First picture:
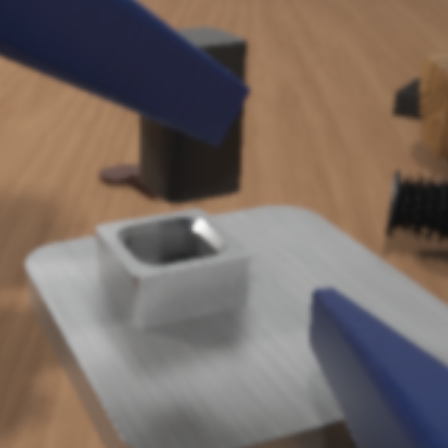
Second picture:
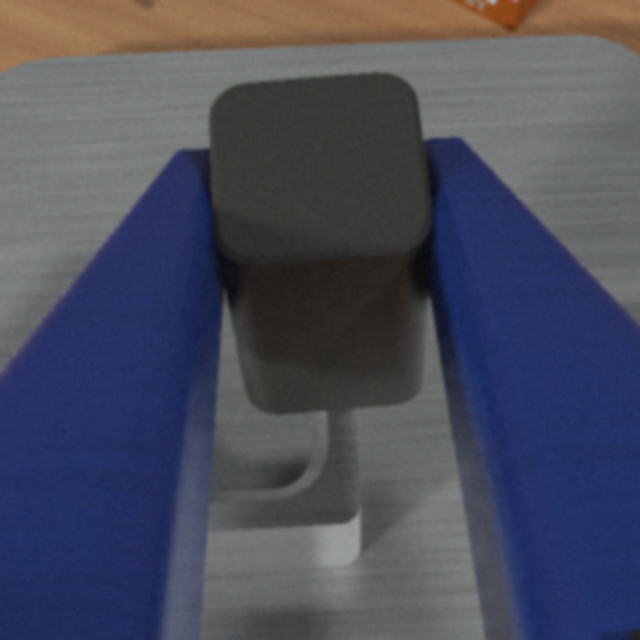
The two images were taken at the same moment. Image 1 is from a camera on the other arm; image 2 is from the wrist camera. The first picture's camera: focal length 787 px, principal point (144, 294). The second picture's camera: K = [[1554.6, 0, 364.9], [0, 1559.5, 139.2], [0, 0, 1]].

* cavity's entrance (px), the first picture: (170, 240)
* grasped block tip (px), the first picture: (189, 186)
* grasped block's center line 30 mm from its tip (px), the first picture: (191, 40)
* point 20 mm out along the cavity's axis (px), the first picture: (171, 159)
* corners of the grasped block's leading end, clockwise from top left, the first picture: (138, 179), (206, 168), (243, 193), (170, 206)
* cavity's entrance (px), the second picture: (221, 400)
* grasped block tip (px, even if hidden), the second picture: (331, 328)
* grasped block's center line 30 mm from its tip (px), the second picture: (318, 165)
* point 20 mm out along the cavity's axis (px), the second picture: (205, 316)
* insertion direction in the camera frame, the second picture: [0.00, 0.55, 0.84]
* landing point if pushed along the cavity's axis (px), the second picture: (334, 404)
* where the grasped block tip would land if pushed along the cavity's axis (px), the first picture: (187, 263)

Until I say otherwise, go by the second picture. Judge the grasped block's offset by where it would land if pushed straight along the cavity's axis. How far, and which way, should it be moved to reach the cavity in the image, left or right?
12.2 mm left

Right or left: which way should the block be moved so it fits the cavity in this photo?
left

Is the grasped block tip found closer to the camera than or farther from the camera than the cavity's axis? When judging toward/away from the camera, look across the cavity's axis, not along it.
closer

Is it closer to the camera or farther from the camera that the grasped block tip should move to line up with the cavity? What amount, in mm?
farther, 2.2 mm

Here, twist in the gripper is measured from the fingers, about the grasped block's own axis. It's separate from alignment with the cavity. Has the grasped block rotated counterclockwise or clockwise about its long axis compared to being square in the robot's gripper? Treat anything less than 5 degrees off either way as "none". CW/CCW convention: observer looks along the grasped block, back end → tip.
none

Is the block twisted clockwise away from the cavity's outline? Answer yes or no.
No

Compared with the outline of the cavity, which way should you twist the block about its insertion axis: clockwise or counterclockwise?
Twist it clockwise.

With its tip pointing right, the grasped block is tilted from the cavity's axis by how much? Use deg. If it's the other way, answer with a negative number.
1
